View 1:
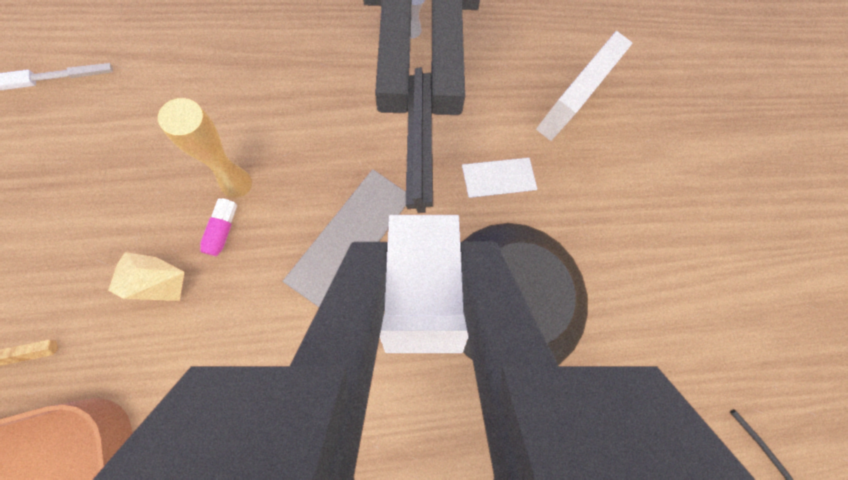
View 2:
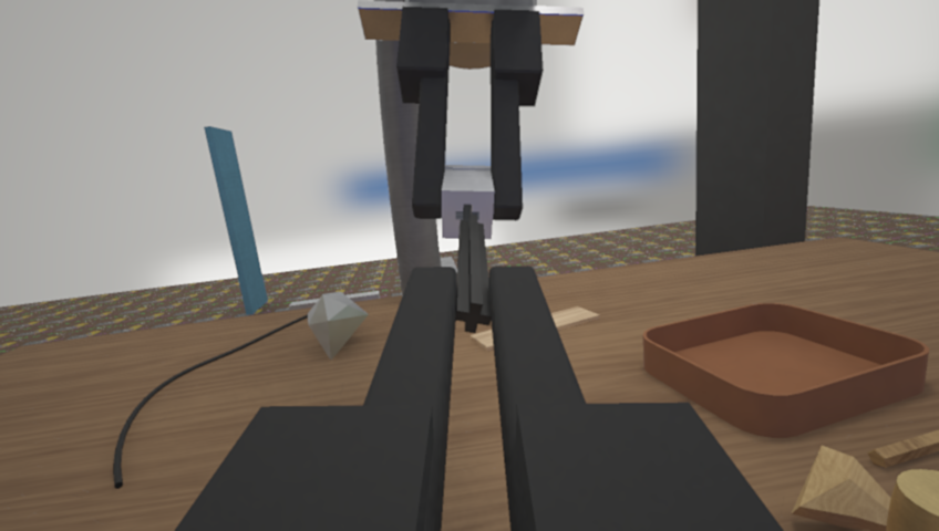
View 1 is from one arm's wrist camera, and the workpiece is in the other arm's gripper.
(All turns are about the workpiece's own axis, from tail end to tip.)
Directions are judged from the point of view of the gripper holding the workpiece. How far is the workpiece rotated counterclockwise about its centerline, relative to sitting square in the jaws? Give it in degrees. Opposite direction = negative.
-12
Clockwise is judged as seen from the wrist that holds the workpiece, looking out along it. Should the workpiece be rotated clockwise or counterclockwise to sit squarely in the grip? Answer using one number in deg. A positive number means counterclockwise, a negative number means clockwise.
12
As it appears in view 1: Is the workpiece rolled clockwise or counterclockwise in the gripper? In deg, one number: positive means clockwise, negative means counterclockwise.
-12
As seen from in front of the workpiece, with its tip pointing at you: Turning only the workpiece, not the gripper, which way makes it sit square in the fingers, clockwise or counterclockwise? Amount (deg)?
12° clockwise
